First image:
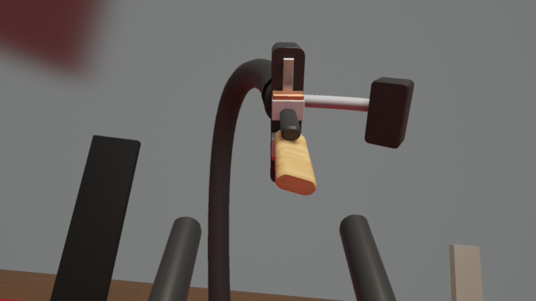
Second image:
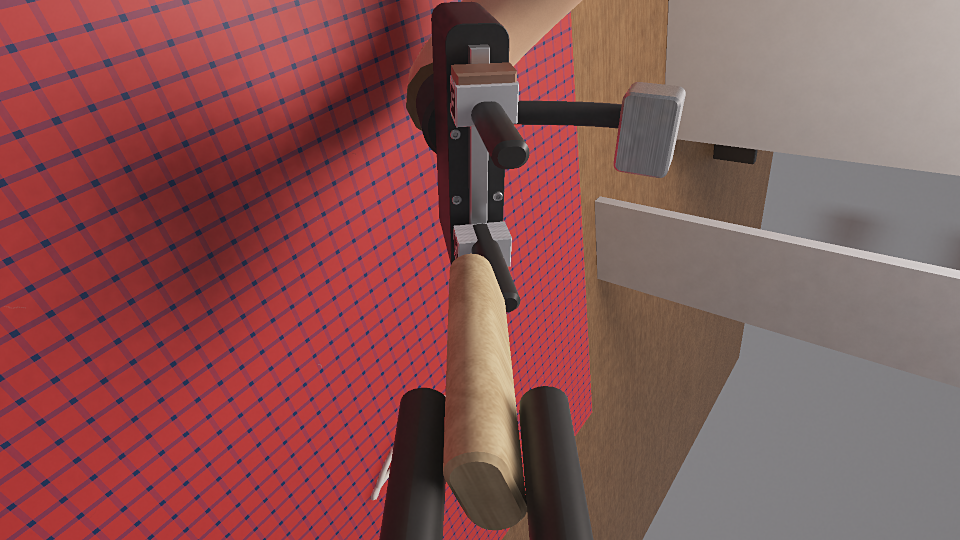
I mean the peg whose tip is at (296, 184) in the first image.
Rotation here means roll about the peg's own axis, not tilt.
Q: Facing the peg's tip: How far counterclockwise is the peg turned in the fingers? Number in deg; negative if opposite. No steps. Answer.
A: -18
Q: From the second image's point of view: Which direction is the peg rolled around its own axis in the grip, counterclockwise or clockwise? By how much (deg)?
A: 18° counterclockwise
